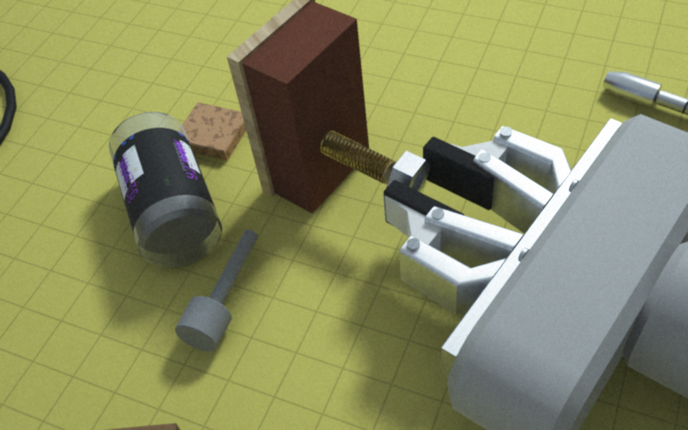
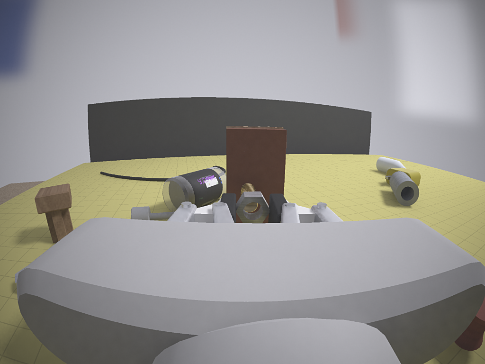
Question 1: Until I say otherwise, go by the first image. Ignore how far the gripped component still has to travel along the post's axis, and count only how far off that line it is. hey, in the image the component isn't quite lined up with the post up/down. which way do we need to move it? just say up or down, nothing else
down

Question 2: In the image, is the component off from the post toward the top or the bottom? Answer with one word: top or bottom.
top

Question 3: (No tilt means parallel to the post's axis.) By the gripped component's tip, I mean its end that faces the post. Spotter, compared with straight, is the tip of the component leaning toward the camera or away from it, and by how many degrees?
Toward the camera, 5°

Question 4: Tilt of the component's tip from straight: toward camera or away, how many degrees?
Toward, 5°

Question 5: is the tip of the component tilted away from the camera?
no
